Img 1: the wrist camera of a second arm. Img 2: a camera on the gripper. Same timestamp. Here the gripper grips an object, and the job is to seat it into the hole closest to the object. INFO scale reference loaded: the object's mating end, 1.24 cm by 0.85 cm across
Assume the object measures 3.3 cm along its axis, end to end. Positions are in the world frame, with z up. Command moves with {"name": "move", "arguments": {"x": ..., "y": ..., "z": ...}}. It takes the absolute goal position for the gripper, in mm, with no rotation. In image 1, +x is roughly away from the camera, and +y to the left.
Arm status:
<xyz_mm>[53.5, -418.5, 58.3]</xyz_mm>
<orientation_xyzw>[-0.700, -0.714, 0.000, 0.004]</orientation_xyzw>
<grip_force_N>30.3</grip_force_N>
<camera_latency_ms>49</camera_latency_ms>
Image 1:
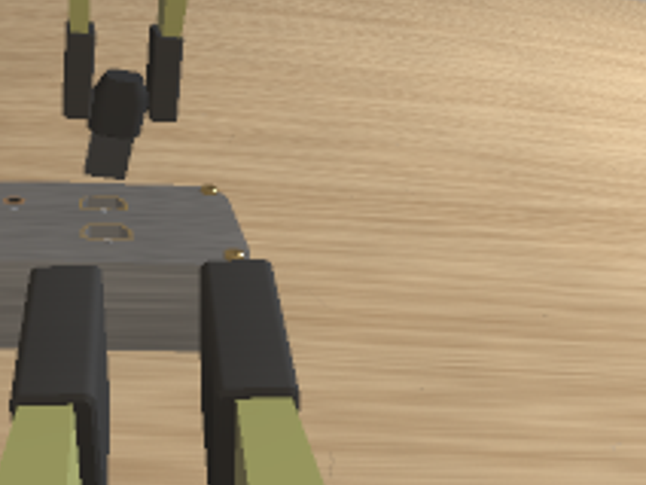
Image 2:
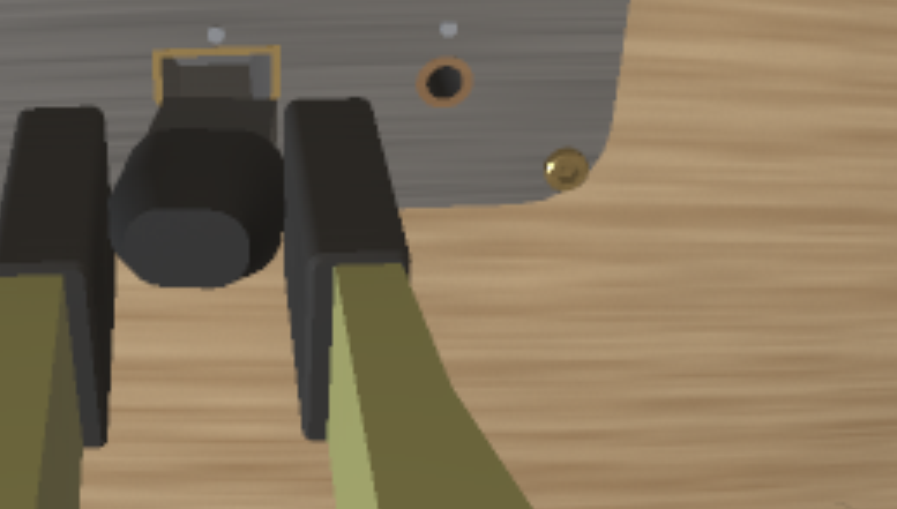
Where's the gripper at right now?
[53.5, -418.5, 58.3]

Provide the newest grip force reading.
30.3 N
